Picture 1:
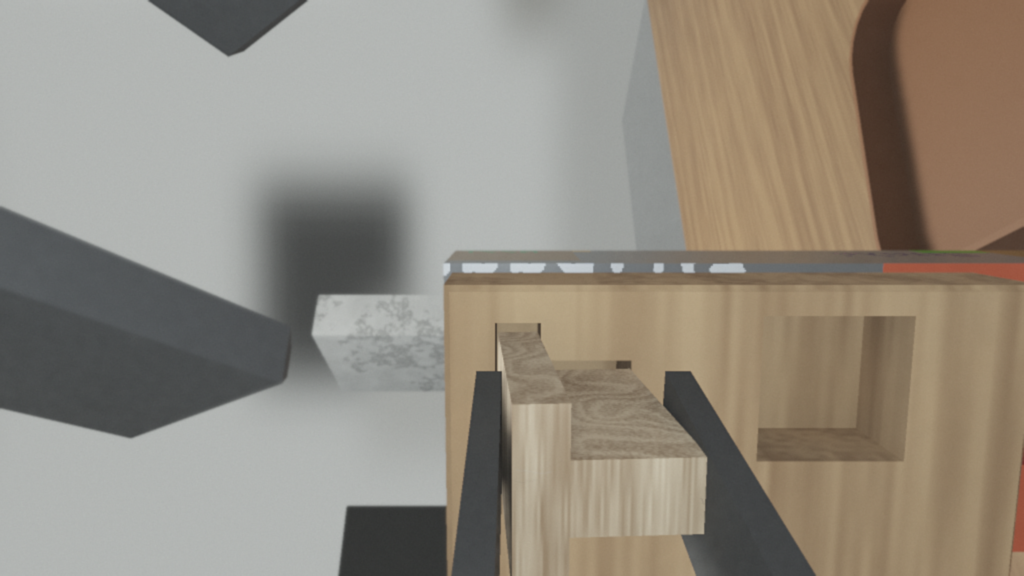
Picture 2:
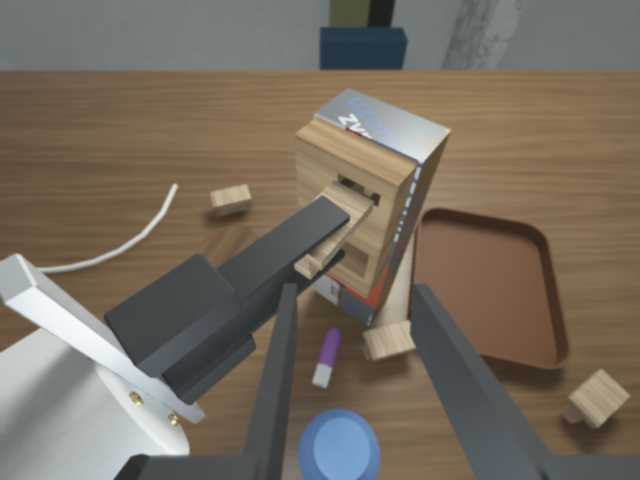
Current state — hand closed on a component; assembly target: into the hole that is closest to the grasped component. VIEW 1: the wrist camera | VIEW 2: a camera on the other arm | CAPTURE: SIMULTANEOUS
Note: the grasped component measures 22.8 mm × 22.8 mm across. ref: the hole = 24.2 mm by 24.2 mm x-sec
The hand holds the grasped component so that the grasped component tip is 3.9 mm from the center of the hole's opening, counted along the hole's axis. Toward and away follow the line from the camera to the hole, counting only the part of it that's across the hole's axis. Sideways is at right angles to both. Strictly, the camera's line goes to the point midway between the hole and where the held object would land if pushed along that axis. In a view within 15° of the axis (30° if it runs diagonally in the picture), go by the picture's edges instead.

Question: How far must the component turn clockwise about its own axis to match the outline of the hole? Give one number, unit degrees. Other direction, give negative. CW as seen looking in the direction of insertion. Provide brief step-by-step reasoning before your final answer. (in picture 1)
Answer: Across its tip, its midline runs from (498, 397) to (629, 395)
Matched to the hole, that would run from (498, 397) to (629, 395)
So it's rolled about 0°
Answer: 0
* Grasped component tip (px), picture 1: (564, 396)
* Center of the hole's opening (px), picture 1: (563, 389)
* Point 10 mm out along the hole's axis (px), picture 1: (567, 407)
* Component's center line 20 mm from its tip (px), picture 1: (582, 436)
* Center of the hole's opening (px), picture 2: (356, 201)
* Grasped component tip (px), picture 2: (351, 206)
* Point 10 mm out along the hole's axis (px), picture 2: (344, 213)
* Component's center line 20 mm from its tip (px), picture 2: (328, 232)
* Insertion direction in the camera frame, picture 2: [0.60, -0.63, 0.49]
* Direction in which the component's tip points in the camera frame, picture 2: [0.60, -0.67, 0.44]
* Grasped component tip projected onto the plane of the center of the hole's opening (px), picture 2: (356, 201)
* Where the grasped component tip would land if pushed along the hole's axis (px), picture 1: (562, 389)
